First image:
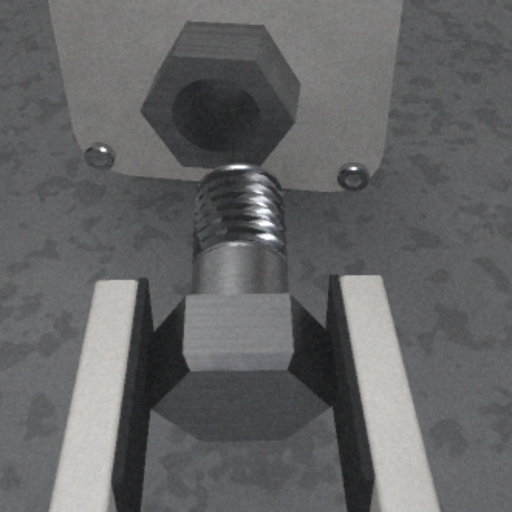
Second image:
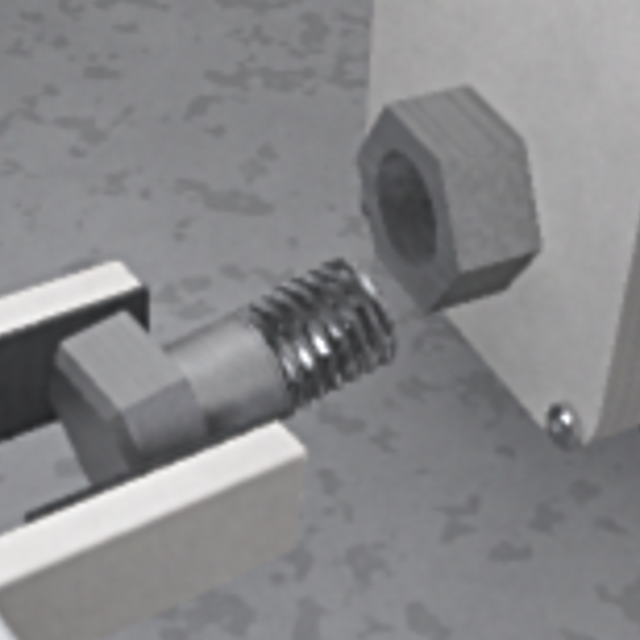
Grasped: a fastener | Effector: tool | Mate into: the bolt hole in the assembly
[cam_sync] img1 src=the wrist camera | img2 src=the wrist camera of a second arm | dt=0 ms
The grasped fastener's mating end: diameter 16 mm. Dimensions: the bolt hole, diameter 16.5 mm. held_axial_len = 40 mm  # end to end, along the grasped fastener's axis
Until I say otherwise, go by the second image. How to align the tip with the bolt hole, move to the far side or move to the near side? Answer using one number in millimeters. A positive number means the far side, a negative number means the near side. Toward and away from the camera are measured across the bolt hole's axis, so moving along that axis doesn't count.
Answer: -2.7
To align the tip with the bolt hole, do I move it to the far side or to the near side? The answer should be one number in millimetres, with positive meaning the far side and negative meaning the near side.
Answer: -2.7
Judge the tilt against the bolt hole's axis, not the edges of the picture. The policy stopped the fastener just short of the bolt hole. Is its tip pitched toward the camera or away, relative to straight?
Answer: Its tip is pitched away from the camera.
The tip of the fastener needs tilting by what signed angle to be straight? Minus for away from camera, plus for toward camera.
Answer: +2°
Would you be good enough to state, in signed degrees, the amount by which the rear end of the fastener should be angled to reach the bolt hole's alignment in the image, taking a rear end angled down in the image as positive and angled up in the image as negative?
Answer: -11°
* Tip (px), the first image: [239, 190]
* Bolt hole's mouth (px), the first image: [216, 116]
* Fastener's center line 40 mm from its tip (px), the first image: [240, 405]
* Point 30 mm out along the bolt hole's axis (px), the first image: [181, 233]
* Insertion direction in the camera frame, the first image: [0.16, -0.60, 0.79]
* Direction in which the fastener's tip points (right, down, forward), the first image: [0.00, -0.69, 0.72]
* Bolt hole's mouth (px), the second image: [405, 211]
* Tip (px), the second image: [364, 309]
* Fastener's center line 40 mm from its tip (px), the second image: [99, 451]
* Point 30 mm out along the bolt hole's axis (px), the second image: [195, 267]
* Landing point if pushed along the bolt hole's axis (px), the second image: [419, 292]
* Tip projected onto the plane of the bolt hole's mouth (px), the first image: [245, 161]
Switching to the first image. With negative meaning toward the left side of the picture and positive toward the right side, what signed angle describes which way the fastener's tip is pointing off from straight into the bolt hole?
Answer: -10°
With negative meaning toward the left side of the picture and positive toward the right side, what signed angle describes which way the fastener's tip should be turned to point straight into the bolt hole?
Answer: +10°
